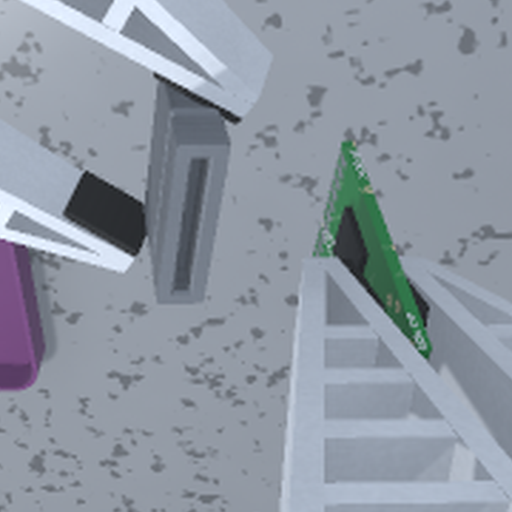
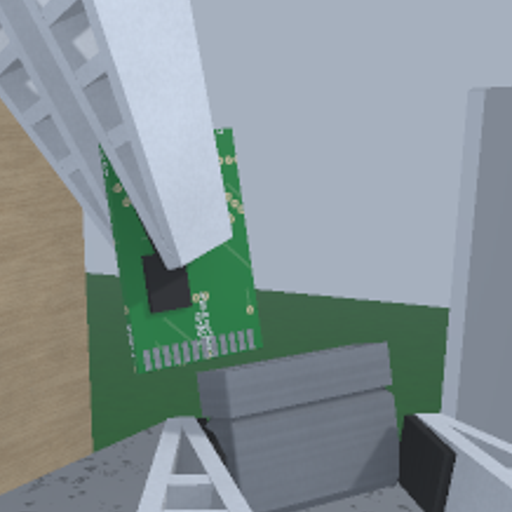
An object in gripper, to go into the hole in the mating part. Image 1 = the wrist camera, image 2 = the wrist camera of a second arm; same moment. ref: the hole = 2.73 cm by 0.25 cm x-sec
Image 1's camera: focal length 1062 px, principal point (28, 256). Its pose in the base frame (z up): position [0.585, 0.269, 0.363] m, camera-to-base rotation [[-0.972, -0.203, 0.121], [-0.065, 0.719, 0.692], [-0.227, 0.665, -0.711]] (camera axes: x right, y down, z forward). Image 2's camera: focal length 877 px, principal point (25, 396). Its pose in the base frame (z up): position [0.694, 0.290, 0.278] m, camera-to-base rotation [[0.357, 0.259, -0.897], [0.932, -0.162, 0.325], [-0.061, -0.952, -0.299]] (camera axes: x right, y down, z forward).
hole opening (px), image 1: (191, 230)
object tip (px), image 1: (328, 211)
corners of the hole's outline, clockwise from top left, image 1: (193, 159), (210, 159), (189, 292), (174, 292)
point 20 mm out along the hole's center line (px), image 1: (209, 327)
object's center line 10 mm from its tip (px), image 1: (343, 256)
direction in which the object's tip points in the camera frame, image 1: [0.00, -0.67, 0.74]
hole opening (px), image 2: (293, 357)
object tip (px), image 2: (200, 361)
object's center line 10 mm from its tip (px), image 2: (192, 305)
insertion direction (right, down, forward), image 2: [0.15, 0.99, 0.07]
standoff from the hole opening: 1 mm
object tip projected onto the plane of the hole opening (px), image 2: (201, 364)
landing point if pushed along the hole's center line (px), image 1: (327, 208)

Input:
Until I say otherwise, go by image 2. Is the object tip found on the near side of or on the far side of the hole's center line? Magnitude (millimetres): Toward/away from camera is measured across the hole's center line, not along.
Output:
14 mm to the far side

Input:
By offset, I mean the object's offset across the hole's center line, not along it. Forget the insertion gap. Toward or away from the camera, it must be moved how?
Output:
Toward the camera

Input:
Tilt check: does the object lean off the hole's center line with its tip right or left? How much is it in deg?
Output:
1° right

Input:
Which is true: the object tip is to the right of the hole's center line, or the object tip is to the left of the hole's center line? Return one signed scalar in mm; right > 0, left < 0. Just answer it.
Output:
-15

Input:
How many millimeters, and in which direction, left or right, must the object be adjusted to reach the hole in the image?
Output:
15 mm, right

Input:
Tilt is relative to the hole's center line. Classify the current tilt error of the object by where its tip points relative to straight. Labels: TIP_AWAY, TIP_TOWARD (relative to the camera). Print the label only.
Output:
TIP_AWAY

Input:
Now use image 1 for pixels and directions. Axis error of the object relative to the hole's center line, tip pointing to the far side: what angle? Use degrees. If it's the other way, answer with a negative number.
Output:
+2

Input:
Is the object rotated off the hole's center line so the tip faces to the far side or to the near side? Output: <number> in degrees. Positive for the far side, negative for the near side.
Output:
+2
